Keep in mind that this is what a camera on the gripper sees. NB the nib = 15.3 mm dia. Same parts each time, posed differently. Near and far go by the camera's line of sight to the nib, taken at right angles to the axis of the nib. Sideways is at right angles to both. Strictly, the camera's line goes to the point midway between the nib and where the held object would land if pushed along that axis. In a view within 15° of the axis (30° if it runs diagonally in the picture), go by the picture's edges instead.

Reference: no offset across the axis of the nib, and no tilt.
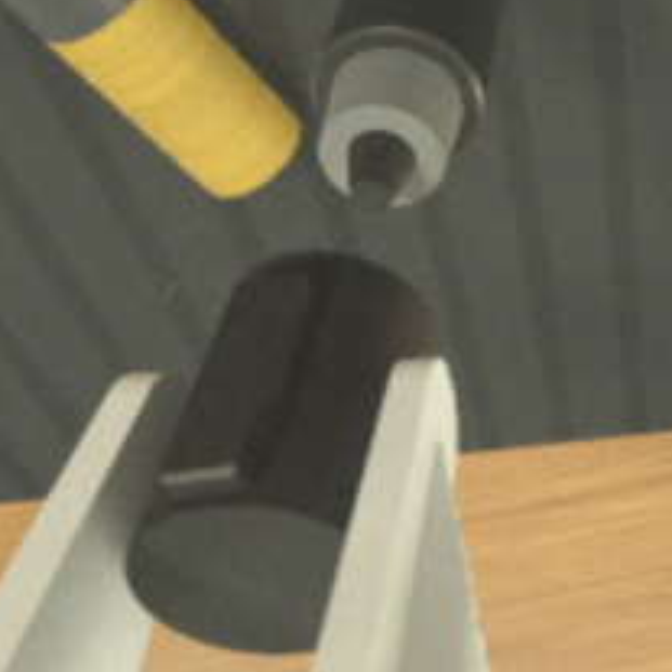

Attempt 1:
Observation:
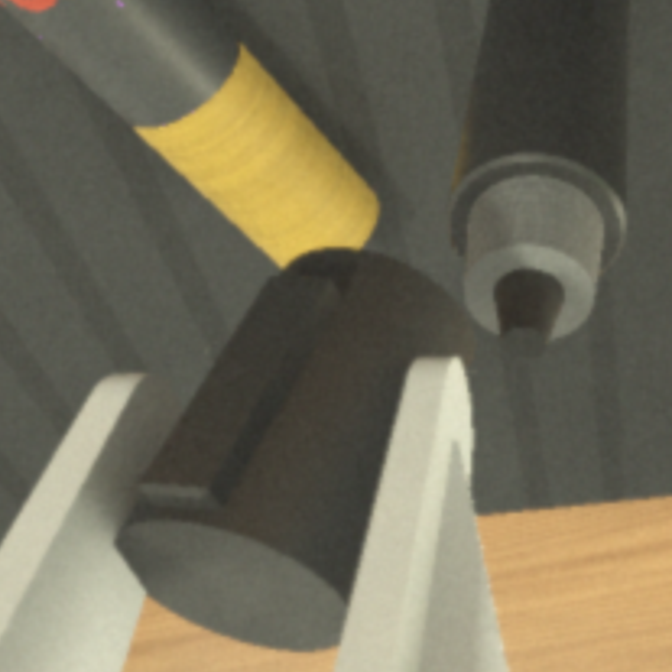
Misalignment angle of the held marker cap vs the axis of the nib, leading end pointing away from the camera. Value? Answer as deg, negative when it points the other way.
-9
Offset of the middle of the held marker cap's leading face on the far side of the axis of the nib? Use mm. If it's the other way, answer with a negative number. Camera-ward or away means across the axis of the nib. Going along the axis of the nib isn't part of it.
-5.0
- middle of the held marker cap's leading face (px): (378, 317)
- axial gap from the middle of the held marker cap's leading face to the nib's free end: 4.5 mm

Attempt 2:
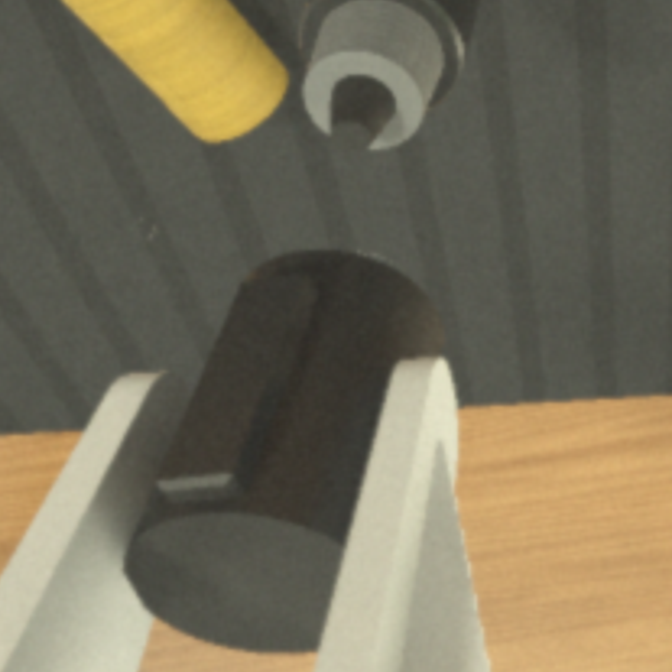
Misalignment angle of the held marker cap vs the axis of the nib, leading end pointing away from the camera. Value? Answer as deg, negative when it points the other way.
-1
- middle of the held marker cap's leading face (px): (341, 322)
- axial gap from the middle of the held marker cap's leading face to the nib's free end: 30.1 mm

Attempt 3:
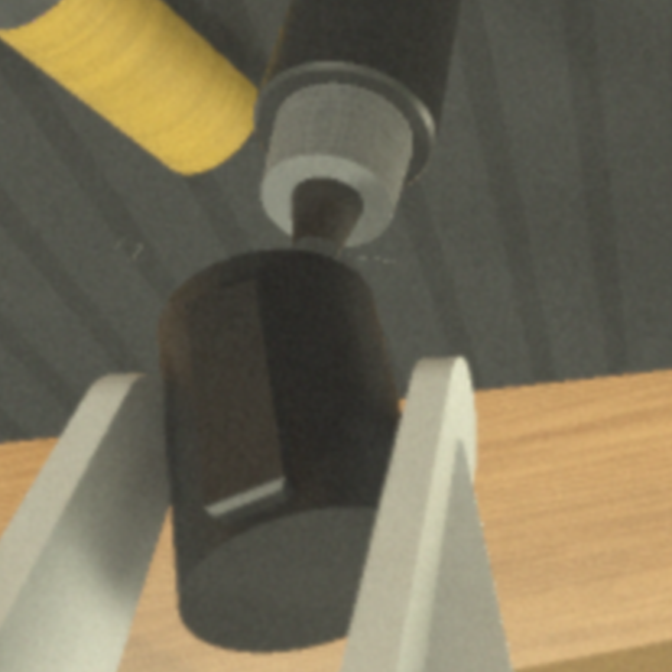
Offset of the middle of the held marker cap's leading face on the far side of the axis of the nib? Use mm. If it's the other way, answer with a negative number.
-3.6
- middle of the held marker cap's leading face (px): (270, 322)
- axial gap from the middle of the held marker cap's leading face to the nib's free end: 13.2 mm

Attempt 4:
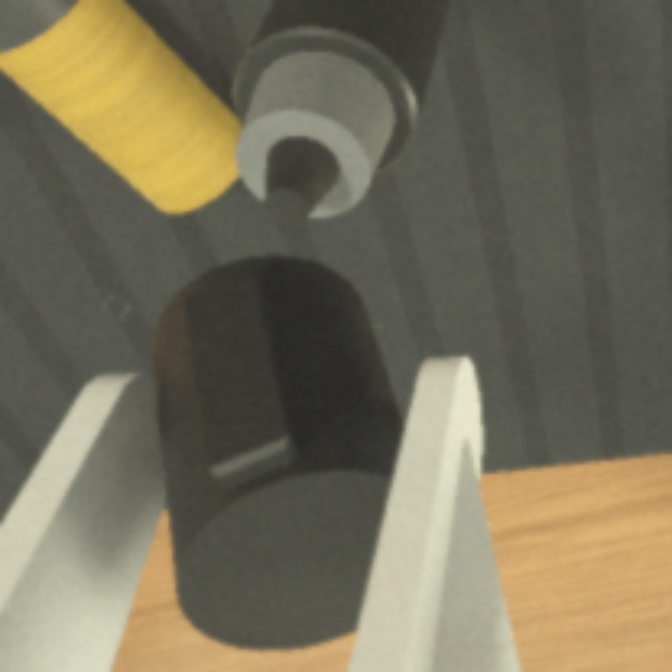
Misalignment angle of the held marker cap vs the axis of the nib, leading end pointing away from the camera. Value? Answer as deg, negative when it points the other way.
11
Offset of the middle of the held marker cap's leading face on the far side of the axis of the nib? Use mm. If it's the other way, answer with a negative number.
3.8
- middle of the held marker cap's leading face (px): (263, 337)
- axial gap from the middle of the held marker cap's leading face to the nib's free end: 14.7 mm

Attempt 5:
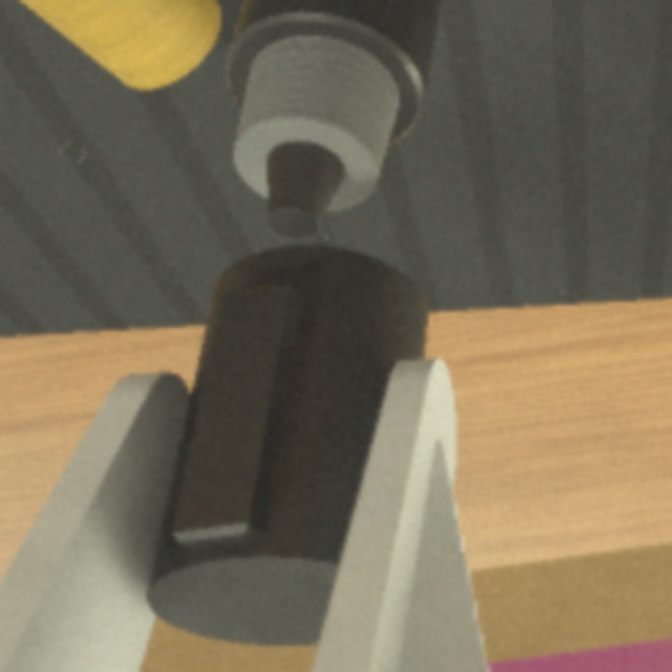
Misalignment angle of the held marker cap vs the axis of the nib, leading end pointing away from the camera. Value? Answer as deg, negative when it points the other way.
-2
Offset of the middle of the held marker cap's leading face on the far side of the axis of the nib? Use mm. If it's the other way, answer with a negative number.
0.5
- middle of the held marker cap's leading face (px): (323, 304)
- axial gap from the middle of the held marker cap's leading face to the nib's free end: 8.4 mm

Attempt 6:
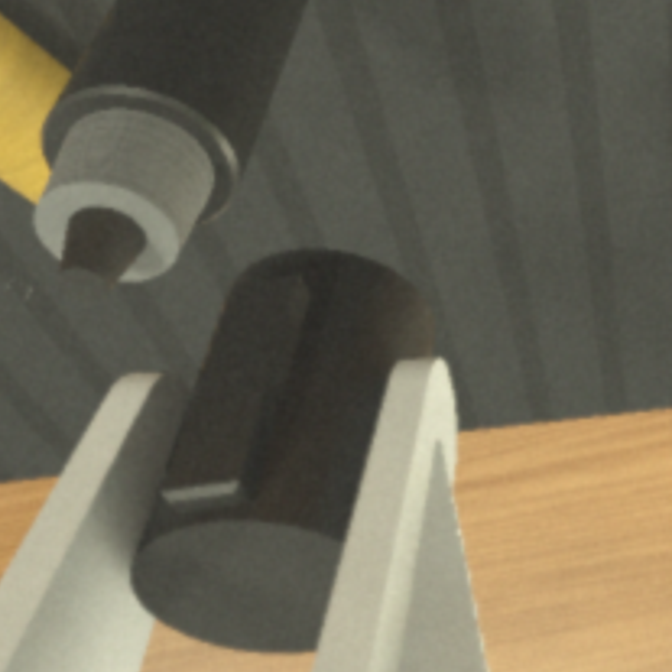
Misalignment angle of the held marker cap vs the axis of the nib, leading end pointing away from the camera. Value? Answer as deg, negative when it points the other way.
0
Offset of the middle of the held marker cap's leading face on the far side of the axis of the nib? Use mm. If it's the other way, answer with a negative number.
-13.1
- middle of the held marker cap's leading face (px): (331, 319)
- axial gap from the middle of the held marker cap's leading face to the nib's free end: 7.0 mm

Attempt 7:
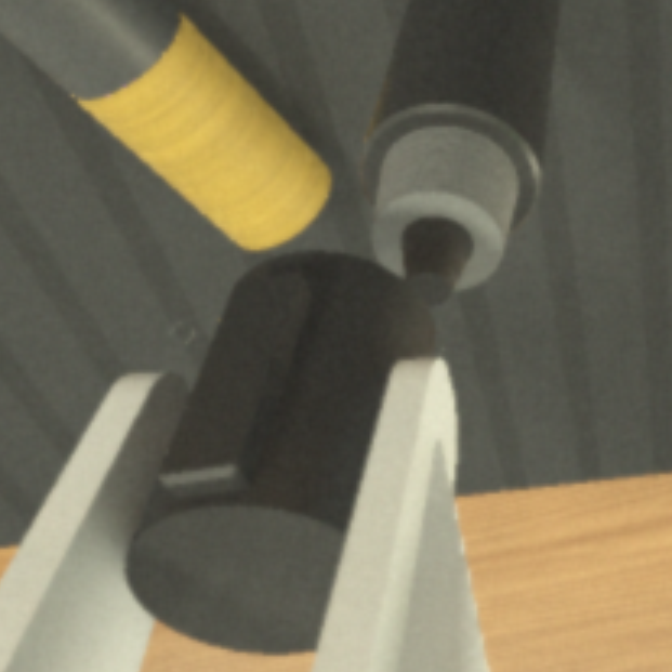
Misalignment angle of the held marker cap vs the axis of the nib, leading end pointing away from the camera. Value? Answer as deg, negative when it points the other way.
0
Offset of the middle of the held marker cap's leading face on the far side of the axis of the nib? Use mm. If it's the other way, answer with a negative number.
-0.6
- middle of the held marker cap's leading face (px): (333, 326)
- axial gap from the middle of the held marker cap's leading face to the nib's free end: 8.5 mm
